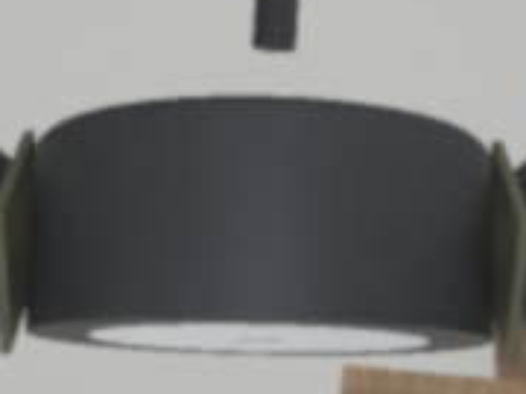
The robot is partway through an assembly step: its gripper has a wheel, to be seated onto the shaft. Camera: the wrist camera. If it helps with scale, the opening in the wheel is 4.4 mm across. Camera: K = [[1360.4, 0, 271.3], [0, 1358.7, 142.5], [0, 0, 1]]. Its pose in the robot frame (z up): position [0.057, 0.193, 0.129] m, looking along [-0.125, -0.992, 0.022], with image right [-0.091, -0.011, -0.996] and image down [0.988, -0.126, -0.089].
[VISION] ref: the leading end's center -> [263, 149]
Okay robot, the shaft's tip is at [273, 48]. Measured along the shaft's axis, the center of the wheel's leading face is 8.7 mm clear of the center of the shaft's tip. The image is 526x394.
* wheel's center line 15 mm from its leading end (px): [259, 307]
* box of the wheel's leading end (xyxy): [36, 92, 489, 191]
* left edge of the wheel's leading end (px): [39, 144]
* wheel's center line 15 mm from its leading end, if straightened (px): [253, 308]
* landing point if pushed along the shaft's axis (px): [268, 60]
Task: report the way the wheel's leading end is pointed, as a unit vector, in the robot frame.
[-0.99, -0.09, 0.07]
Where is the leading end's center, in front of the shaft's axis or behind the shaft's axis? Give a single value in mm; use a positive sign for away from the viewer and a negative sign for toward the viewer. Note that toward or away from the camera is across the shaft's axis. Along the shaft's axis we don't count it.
6.1
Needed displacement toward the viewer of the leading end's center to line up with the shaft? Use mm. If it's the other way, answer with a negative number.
6.1
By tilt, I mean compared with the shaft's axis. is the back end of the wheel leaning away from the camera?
no
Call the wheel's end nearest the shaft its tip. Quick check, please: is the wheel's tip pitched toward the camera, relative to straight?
No
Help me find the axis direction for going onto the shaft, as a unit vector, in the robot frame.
[-1.00, 0.00, 0.03]
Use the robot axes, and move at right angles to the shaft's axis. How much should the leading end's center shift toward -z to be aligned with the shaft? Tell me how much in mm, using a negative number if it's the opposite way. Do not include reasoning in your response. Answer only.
0.6
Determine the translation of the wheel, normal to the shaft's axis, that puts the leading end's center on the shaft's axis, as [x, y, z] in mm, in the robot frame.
[0.0, 6.1, -0.6]
